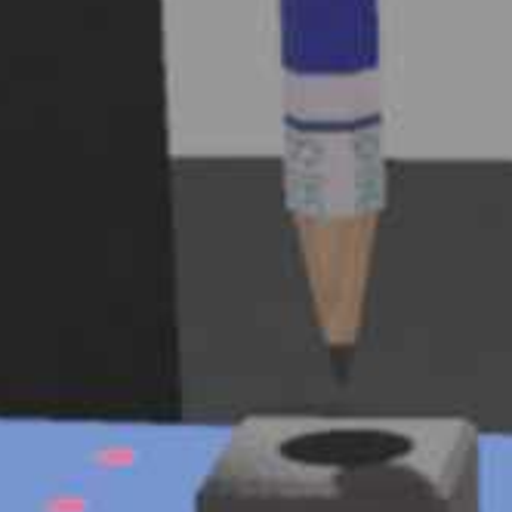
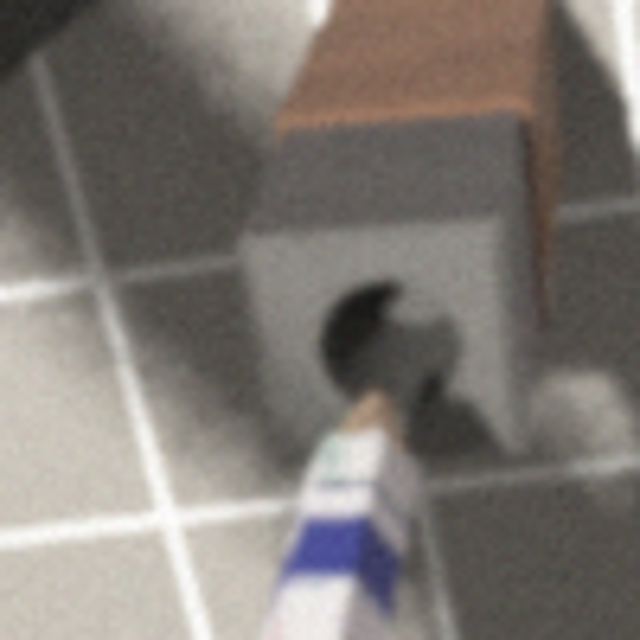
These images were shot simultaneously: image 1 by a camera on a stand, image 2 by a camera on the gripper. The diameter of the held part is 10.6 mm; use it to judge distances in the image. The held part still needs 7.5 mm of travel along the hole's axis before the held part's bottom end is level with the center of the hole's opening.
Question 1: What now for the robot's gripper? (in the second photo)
It's lined up and straight, so guide it straight in.
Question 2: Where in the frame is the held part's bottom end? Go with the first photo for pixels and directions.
x=341, y=383
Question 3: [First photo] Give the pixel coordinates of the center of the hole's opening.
x=346, y=447
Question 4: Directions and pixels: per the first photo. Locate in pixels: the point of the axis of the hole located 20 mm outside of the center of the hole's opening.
x=340, y=268
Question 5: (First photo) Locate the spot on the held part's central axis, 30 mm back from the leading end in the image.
x=332, y=110
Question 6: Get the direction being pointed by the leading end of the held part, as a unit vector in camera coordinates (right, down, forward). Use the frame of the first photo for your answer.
[0.04, 0.96, 0.28]
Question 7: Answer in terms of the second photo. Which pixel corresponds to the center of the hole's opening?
x=390, y=348
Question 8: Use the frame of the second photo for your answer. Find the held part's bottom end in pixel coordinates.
x=382, y=387
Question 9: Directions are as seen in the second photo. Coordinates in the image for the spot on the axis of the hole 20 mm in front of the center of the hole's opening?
x=369, y=435
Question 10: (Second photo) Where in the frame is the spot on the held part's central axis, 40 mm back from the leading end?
x=335, y=592
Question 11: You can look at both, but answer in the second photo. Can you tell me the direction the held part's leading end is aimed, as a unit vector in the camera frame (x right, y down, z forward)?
[0.08, -0.56, 0.83]
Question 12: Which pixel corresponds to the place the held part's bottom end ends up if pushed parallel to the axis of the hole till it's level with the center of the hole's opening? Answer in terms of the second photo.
x=390, y=356
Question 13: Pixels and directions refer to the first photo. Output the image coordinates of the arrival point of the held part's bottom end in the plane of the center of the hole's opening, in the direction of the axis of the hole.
x=343, y=449
